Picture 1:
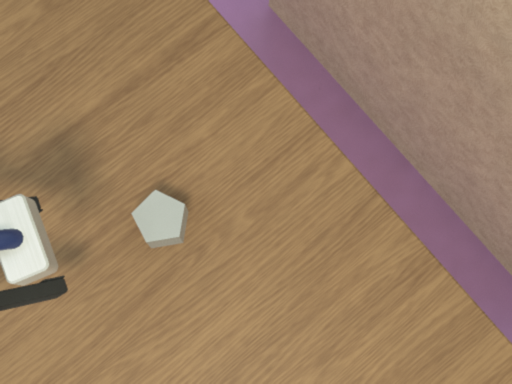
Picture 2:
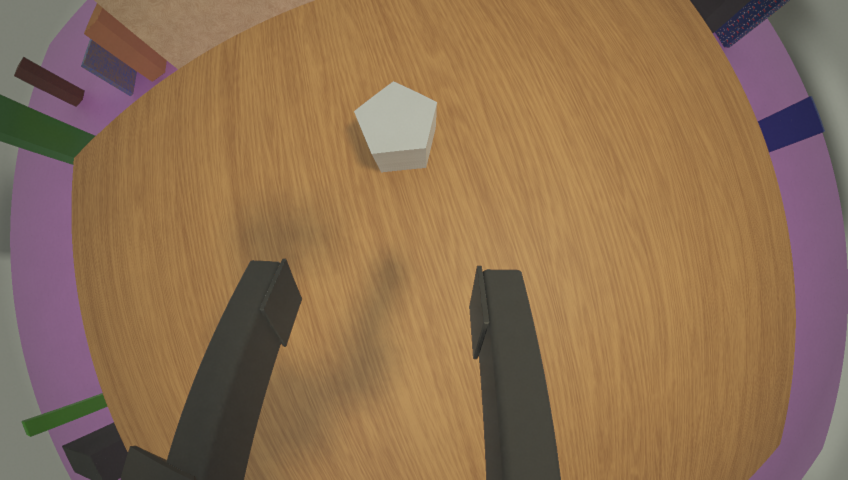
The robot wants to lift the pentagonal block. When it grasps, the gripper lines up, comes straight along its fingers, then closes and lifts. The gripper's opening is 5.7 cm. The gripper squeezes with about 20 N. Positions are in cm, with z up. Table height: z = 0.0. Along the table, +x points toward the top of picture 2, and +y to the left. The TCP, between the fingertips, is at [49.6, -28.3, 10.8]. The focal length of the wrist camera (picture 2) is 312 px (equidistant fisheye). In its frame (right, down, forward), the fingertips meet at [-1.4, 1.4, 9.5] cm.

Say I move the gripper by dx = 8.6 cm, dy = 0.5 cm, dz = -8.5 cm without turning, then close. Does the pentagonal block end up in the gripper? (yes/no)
yes

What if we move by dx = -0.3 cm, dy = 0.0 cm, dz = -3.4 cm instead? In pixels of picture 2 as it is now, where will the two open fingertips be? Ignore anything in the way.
[327, 282] and [461, 287]
